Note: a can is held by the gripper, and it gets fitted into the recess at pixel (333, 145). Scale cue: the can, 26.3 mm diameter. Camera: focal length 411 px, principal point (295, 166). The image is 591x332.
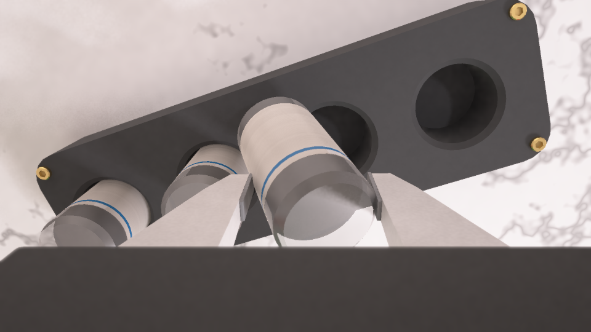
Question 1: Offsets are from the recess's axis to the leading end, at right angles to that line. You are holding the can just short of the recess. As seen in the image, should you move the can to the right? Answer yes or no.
Yes
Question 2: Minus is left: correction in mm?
21 mm
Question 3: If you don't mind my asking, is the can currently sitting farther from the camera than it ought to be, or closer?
closer
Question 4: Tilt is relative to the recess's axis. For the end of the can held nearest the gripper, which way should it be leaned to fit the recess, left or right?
left
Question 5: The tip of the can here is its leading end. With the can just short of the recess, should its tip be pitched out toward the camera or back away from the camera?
Back away from the camera
